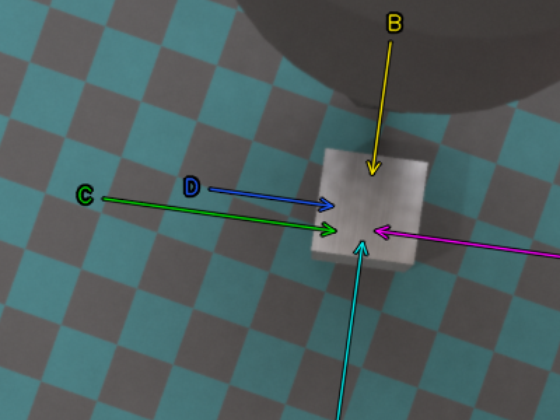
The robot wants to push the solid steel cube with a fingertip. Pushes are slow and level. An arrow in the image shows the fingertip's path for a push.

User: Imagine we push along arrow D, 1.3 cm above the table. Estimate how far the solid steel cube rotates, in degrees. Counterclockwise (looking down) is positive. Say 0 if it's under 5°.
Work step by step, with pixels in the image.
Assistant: The push goes from [210, 189] to [331, 206].
In the image, it goes mostly right.
The center of mass is at [367, 213].
The push's line passes through the center of mass.
Pushing right, through the center of mass, slides it with almost no turn.
Answer: 0
